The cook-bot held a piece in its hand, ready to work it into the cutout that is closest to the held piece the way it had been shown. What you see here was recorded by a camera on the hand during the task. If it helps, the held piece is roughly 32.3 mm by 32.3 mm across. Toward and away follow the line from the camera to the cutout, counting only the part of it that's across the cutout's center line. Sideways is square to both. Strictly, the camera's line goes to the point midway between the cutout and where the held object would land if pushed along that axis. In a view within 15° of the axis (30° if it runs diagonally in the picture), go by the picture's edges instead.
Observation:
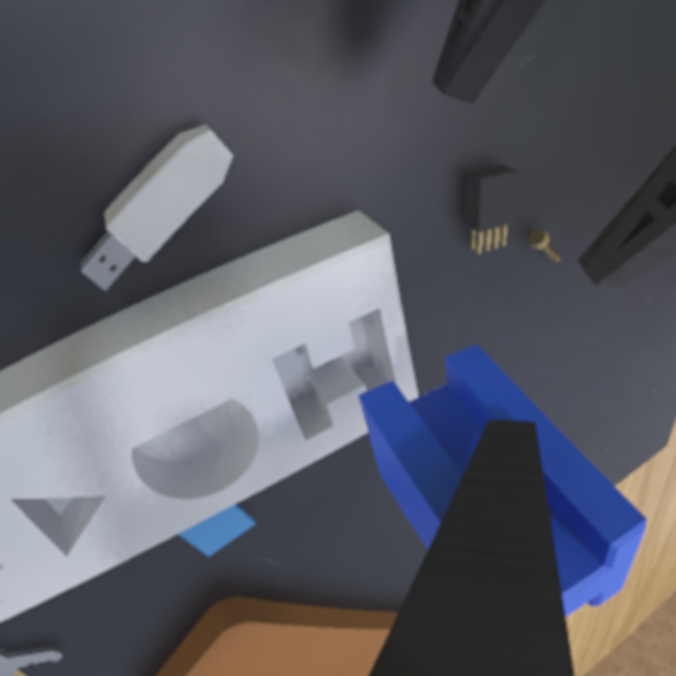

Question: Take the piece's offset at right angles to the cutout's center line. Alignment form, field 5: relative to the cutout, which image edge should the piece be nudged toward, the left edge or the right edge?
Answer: Left edge
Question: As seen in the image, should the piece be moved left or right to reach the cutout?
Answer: Left
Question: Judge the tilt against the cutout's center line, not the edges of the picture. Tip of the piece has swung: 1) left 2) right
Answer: 2
